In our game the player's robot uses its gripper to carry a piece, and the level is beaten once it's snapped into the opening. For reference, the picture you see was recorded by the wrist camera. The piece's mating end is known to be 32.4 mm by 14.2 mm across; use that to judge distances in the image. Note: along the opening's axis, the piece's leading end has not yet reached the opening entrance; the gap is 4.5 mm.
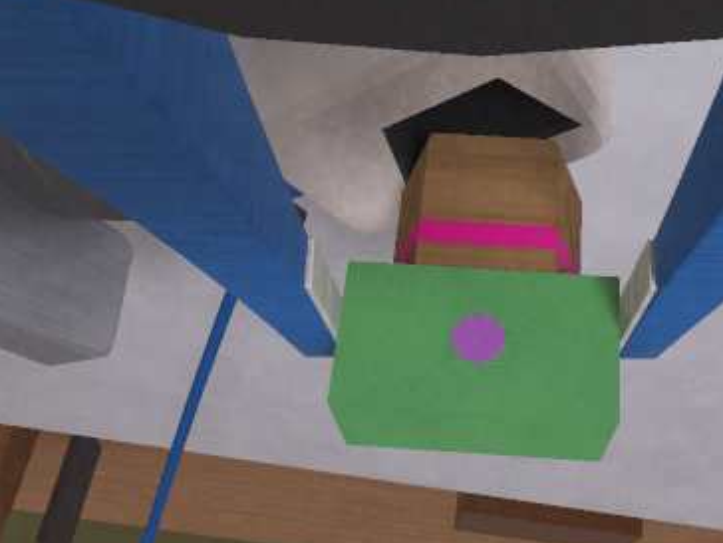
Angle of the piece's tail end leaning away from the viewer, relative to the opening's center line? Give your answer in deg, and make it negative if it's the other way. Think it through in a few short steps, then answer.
Leading end at x=493, y=164
30 mm back along its center line: x=481, y=318
If it were straight, that would be at x=493, y=323
The difference has a component of 4.6 px toward the viewer
At about 2.75 px/mm, that's 4.6 / 2.75 = 1.7 mm
Its tail end leans asin(1.7 / 30) = 3° that way, so its leading end points away from the viewer
So: -3
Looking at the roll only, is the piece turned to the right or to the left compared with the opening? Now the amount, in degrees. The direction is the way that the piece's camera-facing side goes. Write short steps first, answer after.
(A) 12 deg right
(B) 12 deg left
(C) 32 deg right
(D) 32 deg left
Across its leading end, its midline runs from x=406, y=159 to x=580, y=169
Matched to the opening, that would run from x=422, y=189 to x=572, y=135
So it's rolled about 32° to the right
So: C
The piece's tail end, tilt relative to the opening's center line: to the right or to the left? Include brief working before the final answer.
Leading end at x=493, y=164
30 mm back along its center line: x=481, y=318
If it were straight, that would be at x=493, y=323
The difference has a component of 11.9 px to the left
At about 6.31 px/mm, that's 11.9 / 6.31 = 1.9 mm
Its tail end leans asin(1.9 / 30) = 4° that way, so its leading end points to the right
So: left
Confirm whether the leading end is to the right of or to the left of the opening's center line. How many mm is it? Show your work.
Leading end at x=493, y=164, opening at x=465, y=134
Gap along the axis ≈ 4.5 mm
Pushed straight in, it lands at x=493, y=142
Its miss has a component of 28.0 px to the right
Scale that way ≈ 5.81 px/mm
Offset = 28.0 / 5.81 = 4.8 mm
So: 4.8 mm right
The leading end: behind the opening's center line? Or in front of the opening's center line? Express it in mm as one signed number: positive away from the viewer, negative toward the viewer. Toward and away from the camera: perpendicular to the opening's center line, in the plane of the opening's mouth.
2.1
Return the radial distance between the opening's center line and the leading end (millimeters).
5.2
